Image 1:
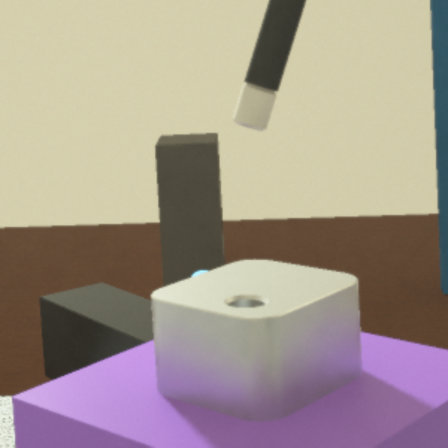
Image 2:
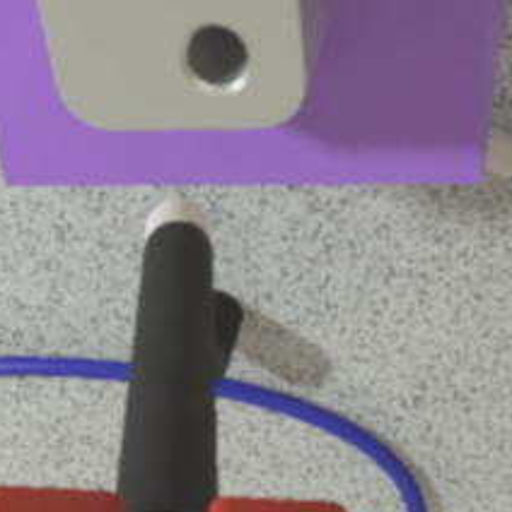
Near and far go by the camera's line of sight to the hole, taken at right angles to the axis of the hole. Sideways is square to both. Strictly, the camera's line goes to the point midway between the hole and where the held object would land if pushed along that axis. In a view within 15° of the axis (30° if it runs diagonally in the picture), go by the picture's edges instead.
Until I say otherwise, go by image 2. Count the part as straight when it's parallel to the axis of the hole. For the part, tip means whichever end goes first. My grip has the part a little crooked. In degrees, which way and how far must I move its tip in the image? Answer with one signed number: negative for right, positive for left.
-5°

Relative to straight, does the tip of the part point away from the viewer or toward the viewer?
away

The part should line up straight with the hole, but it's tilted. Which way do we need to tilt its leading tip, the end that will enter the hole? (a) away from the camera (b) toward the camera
b

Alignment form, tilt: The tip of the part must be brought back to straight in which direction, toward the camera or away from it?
The tip must be brought back 20° toward the camera.

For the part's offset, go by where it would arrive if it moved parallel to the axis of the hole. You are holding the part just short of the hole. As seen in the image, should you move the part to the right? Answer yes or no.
No

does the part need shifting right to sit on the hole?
no

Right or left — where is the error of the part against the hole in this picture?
Right
